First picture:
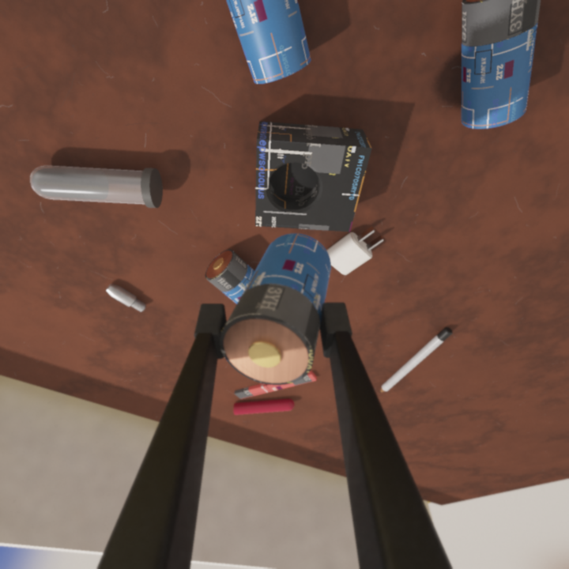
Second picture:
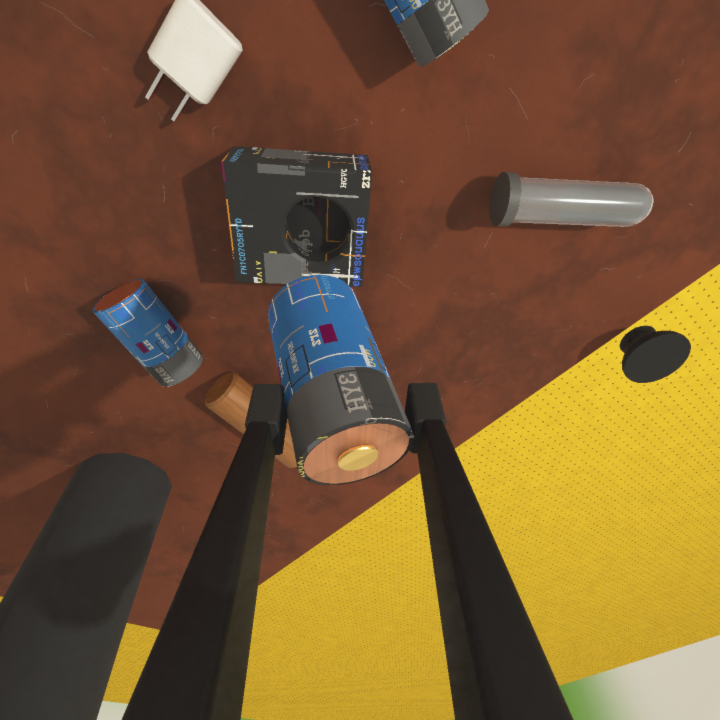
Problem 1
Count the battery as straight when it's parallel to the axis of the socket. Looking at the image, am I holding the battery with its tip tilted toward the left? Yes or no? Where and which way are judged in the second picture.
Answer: Yes
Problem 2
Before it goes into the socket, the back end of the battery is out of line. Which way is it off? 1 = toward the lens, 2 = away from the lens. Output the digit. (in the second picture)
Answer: 2
